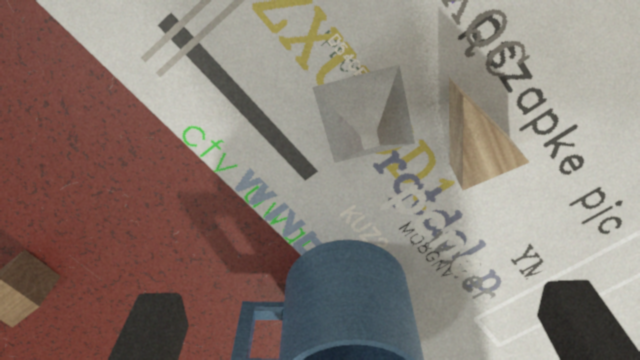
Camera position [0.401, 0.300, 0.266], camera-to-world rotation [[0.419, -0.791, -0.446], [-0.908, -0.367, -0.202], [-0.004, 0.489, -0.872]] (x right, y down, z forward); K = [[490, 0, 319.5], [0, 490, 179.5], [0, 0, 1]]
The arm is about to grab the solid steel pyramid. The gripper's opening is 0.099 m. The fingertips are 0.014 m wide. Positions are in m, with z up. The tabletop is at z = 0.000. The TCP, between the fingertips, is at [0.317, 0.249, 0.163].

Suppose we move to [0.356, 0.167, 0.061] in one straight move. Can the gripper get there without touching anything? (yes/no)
yes

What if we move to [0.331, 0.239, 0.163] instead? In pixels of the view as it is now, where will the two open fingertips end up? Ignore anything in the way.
[234, 286] and [599, 275]

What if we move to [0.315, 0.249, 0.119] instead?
[213, 226] and [488, 217]

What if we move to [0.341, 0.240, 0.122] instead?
[259, 181] and [556, 170]

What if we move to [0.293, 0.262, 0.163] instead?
[120, 349] and [453, 339]

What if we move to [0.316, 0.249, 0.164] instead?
[185, 312] and [539, 302]
